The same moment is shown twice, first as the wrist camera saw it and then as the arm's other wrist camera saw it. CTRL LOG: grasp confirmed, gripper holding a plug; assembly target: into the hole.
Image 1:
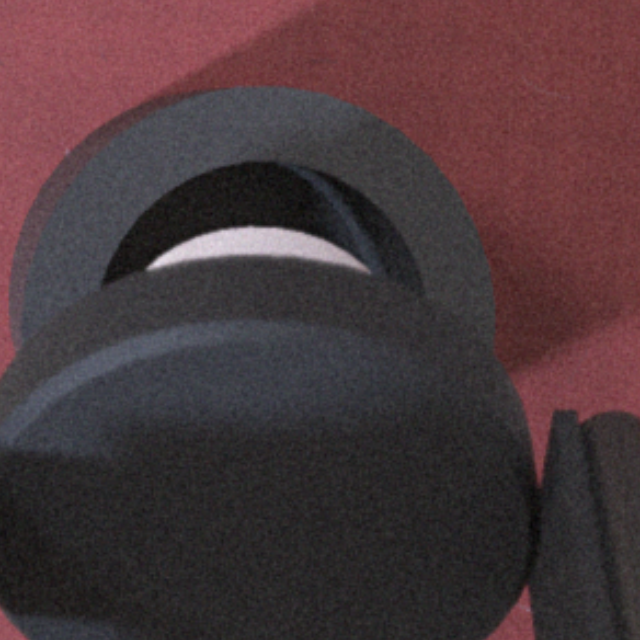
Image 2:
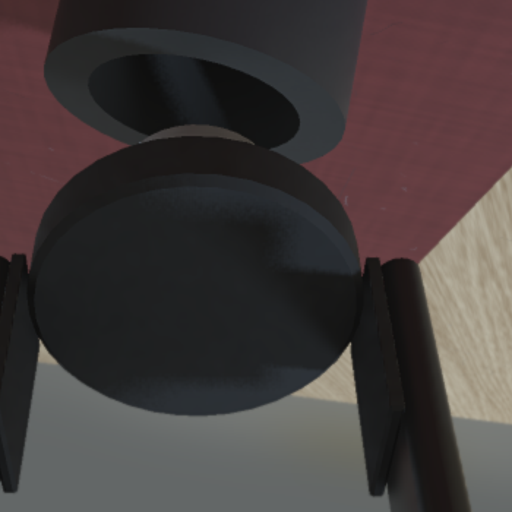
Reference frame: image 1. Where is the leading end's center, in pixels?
[257, 342]
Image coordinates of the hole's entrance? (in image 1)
[263, 335]
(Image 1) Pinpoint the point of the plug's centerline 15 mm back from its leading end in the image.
[256, 469]
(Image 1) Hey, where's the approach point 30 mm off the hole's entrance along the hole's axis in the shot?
[338, 386]
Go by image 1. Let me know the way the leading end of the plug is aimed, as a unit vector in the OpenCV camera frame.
[0.00, -0.73, 0.68]
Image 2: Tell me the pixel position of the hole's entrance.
[193, 108]
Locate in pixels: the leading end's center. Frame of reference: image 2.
[196, 194]
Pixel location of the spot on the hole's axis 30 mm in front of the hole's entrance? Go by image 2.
[151, 312]
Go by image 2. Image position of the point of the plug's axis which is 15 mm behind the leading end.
[195, 266]
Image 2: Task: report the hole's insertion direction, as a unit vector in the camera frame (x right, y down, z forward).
[0.19, -0.97, 0.18]
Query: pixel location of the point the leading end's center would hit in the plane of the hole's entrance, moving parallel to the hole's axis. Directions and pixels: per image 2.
[212, 114]
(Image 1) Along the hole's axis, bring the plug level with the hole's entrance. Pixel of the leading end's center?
[233, 325]
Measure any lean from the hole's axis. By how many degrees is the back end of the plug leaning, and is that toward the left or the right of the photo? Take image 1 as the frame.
9°, toward the left.
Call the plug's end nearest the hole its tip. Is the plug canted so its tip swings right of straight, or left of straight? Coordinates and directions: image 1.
Right
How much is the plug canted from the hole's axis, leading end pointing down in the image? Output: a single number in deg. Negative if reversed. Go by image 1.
-32
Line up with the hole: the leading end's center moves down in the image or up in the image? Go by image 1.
down
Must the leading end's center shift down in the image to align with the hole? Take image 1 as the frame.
yes
